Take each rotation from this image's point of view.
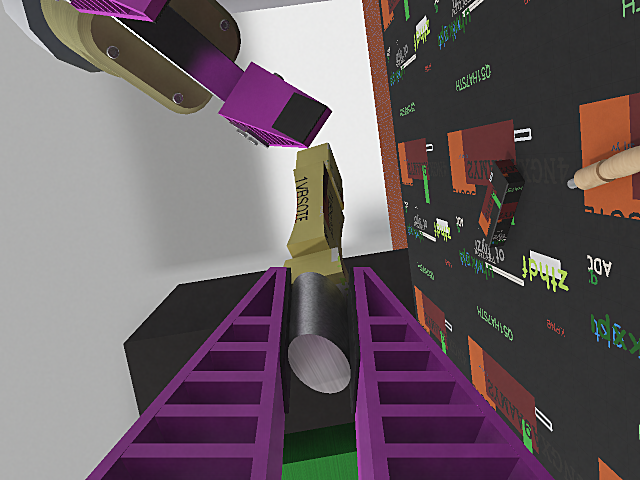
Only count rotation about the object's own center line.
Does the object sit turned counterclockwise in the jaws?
yes
